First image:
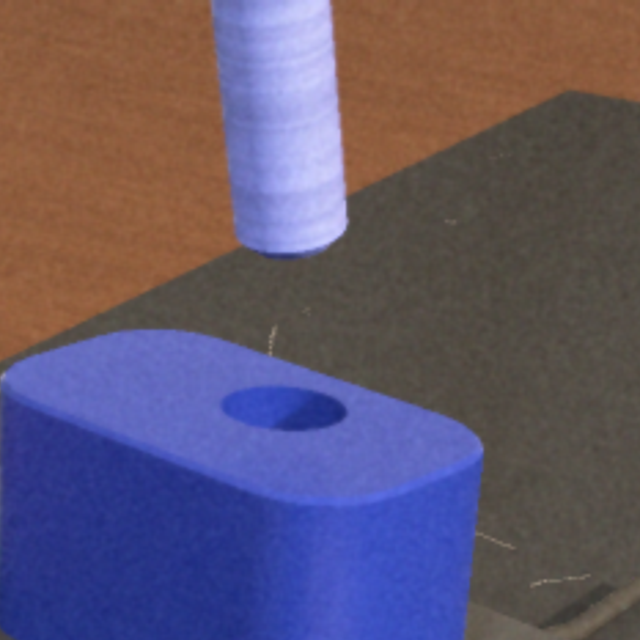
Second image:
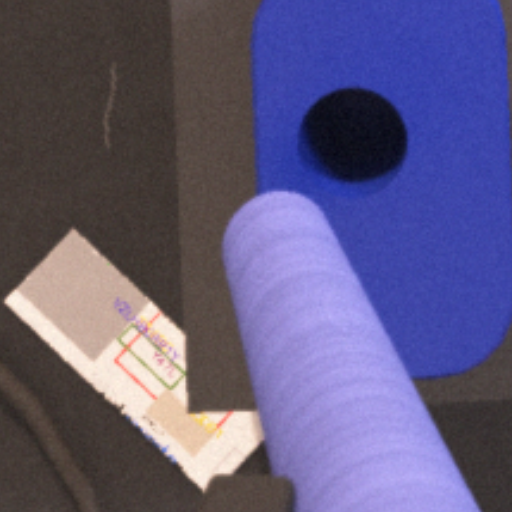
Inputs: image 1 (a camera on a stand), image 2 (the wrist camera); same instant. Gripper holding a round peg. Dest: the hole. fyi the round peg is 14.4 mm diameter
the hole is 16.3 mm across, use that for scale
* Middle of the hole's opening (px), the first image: (283, 408)
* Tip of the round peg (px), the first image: (292, 240)
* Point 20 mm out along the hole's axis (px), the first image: (294, 256)
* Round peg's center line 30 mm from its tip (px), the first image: (272, 20)
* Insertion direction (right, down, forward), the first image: [-0.05, 0.90, 0.43]
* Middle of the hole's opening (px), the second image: (352, 142)
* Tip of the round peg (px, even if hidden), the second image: (275, 241)
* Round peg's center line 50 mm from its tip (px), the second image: (334, 399)
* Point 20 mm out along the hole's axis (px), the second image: (343, 180)
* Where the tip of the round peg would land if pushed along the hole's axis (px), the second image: (290, 201)
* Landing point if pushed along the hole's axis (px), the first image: (282, 374)
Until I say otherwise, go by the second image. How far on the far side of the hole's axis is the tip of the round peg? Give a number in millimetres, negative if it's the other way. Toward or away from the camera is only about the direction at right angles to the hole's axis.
11
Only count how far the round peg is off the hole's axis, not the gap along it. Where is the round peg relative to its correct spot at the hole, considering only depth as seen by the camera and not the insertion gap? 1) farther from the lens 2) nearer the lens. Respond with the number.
1
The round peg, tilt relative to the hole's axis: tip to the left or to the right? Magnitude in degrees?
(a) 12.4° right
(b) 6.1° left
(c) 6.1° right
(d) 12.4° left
d
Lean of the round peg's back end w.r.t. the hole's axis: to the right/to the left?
Right
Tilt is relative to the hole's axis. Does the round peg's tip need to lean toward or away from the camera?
It needs to lean toward the camera.
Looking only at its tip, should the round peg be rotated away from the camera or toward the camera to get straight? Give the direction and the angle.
Toward the camera, 4.7°
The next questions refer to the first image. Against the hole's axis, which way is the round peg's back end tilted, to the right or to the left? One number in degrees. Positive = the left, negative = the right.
8.3
